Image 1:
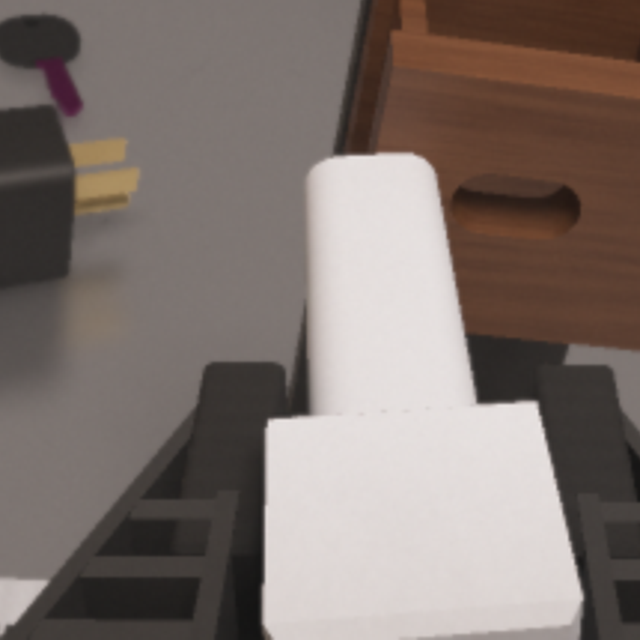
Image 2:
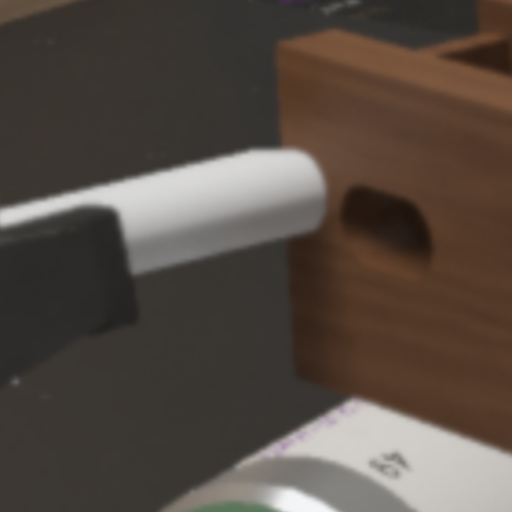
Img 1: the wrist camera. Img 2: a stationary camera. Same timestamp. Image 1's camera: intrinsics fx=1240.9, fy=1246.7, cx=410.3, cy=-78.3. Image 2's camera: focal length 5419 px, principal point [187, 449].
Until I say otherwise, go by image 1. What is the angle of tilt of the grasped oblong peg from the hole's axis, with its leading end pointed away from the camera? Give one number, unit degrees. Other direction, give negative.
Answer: 1
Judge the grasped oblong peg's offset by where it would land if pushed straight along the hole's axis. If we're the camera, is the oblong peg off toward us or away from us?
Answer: toward us
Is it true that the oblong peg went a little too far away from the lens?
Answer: No
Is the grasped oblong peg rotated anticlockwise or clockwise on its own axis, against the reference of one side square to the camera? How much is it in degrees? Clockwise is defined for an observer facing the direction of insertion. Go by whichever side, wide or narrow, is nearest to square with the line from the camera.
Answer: Clockwise, 4°
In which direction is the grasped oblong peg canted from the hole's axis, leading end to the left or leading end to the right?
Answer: Left
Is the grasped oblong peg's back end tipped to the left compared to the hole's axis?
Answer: No
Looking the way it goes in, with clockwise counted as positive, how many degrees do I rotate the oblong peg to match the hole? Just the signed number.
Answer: +10
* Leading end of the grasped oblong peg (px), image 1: [370, 185]
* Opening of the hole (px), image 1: [516, 207]
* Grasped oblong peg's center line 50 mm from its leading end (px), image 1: [413, 613]
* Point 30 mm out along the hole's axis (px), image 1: [555, 426]
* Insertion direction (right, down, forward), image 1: [-0.04, -0.43, 0.90]
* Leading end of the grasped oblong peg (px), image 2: [280, 191]
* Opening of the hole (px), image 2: [386, 231]
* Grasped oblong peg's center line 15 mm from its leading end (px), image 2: [160, 220]
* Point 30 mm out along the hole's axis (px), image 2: [132, 299]
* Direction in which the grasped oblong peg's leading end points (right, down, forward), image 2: [0.78, -0.21, 0.58]
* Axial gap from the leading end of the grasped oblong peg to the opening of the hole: 0.5 mm
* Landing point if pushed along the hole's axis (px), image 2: [284, 190]
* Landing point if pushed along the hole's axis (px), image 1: [370, 182]
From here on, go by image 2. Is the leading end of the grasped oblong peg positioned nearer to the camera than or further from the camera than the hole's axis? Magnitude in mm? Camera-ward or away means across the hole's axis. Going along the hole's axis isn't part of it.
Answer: Further, 15.0 mm
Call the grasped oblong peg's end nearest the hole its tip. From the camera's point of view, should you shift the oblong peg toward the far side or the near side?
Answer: The near side
